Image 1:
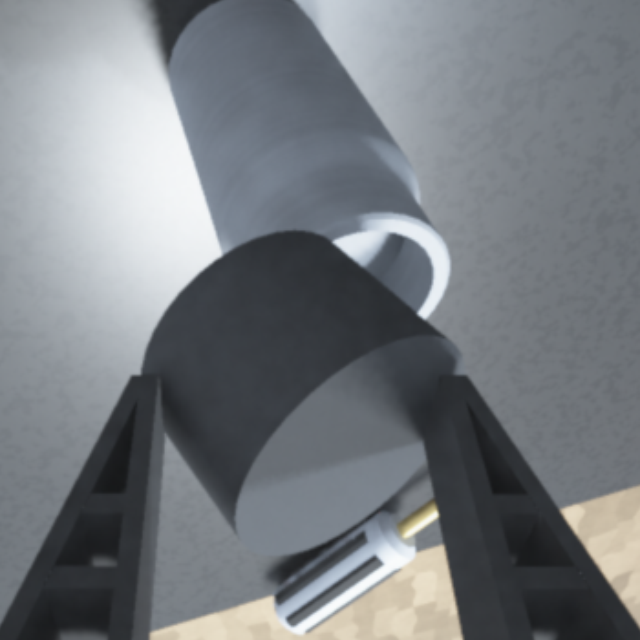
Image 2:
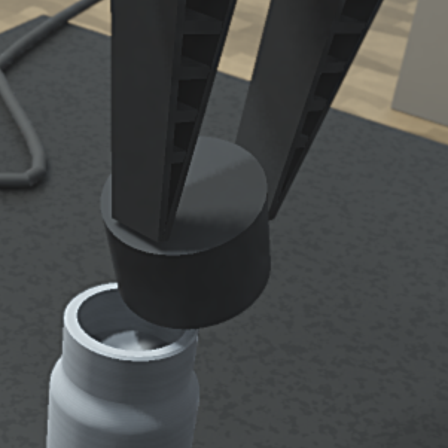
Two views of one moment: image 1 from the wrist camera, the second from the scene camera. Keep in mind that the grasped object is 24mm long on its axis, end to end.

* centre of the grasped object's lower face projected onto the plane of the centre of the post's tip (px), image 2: (189, 293)
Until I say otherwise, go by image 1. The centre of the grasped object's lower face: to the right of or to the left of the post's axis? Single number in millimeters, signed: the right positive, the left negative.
-16.4
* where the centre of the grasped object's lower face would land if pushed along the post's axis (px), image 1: (241, 307)
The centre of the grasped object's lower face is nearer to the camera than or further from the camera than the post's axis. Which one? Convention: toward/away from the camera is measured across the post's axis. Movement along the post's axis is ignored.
nearer
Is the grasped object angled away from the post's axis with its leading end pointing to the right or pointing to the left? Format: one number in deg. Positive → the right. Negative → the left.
-19
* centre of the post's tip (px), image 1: (356, 296)
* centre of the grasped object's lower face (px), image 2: (192, 270)
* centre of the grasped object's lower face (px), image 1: (251, 336)
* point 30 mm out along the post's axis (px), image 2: (145, 195)
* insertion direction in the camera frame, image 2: [-0.06, 0.74, 0.67]
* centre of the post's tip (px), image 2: (132, 318)
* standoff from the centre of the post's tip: 6.0 mm
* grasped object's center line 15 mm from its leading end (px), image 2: (186, 222)
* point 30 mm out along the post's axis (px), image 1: (435, 458)
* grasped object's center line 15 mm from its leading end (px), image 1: (314, 405)
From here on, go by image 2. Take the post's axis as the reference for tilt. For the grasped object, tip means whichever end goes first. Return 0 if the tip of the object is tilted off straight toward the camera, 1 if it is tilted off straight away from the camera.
1
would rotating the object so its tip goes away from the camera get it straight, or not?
no
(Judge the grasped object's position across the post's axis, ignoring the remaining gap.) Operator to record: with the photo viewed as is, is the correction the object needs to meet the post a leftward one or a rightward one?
Leftward
